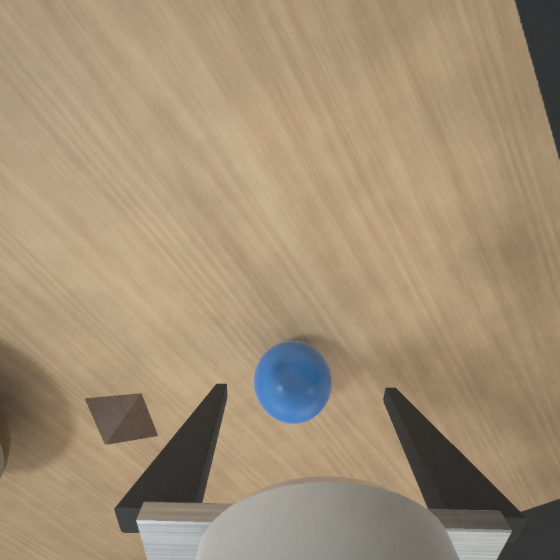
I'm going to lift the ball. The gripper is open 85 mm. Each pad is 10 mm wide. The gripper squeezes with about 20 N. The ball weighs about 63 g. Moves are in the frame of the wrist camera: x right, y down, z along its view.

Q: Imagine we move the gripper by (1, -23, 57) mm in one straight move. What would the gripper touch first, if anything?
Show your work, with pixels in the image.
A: Path of the gripper's tip: (305, 391) to (299, 330)
Height above the table: 80 mm to 18 mm
Nothing is in the way.
Answer: Nothing

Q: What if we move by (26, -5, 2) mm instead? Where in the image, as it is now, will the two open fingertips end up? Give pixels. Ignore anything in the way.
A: (274, 380) and (430, 384)

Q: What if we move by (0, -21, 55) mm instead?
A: (241, 331) and (356, 334)

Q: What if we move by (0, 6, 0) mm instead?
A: (227, 400) and (384, 404)
